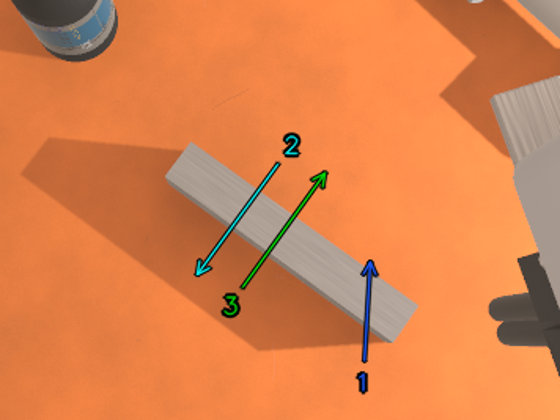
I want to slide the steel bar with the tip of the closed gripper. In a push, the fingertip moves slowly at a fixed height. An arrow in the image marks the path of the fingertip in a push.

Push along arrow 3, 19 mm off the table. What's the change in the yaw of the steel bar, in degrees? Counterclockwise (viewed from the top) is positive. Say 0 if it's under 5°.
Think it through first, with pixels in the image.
The push goes from [242, 287] to [324, 173].
In the image, it goes mostly up.
The center of mass is at [289, 242].
The push's line passes left of the center of mass.
Pushing up, left of the center of mass, turns it clockwise.
Answer: -42
